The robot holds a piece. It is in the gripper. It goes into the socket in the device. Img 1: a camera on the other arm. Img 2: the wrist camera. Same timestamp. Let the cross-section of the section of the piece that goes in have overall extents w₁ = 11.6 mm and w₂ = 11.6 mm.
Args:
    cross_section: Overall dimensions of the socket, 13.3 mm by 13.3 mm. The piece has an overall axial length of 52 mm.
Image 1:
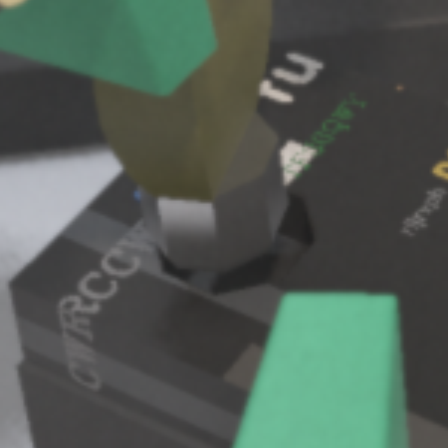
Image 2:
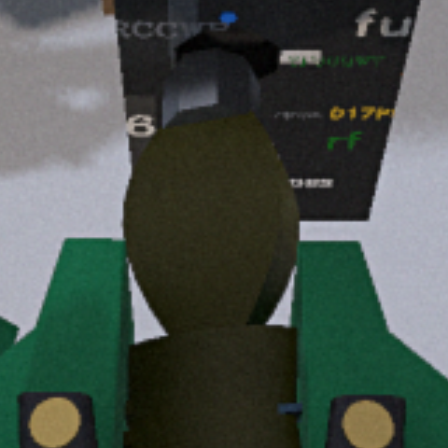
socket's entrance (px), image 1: (235, 232)
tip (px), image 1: (219, 230)
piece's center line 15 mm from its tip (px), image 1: (197, 96)
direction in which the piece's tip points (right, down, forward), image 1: [0.06, 0.86, 0.50]
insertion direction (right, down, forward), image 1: [0.02, 0.85, 0.52]
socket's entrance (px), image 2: (227, 60)
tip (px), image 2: (211, 73)
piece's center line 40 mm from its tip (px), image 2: (211, 377)
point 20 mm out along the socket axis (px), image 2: (228, 197)
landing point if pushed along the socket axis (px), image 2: (212, 60)
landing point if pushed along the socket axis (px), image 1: (221, 247)
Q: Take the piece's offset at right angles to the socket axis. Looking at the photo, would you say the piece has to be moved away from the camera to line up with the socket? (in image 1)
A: Yes
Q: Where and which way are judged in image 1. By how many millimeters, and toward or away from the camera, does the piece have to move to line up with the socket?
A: 2 mm away from the camera.
